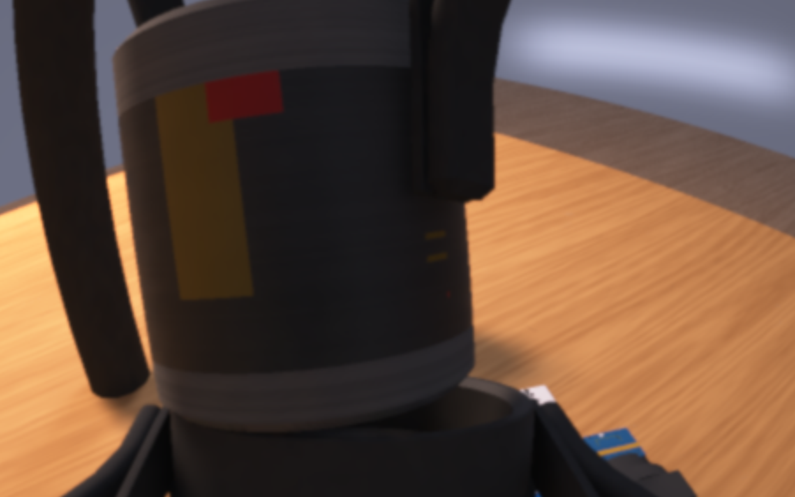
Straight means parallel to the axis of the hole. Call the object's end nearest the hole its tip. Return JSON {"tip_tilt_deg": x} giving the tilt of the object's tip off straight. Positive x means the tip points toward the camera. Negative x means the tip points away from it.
{"tip_tilt_deg": -6}
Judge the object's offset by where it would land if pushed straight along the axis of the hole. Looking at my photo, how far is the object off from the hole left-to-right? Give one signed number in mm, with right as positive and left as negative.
-6.7 mm
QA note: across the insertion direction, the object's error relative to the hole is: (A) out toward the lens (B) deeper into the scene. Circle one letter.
A
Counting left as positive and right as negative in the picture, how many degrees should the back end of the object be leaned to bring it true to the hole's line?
-5°
